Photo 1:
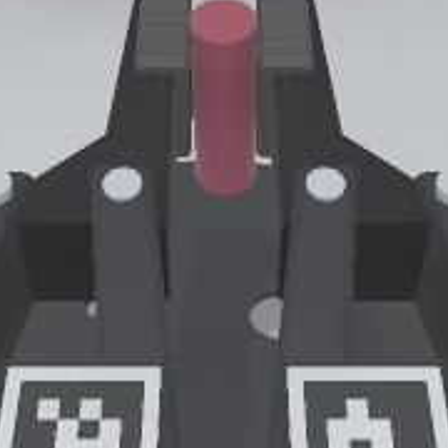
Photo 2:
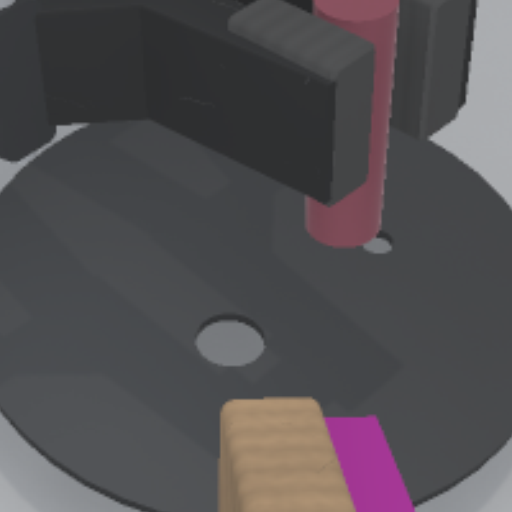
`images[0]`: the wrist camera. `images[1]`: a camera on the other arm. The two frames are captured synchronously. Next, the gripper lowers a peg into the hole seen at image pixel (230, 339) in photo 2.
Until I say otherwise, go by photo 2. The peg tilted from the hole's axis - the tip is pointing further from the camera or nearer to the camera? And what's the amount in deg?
Nearer, 5°
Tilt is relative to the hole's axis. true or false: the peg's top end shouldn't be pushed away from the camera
true
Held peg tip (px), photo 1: (225, 172)
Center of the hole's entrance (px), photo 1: (279, 314)
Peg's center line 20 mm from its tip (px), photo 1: (224, 82)
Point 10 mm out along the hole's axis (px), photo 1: (281, 273)
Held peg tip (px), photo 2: (342, 223)
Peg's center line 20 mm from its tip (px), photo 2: (351, 89)
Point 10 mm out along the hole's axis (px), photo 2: (234, 290)
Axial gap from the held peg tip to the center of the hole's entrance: 23 mm
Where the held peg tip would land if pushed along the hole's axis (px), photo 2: (323, 342)
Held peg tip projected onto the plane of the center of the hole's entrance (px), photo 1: (224, 270)
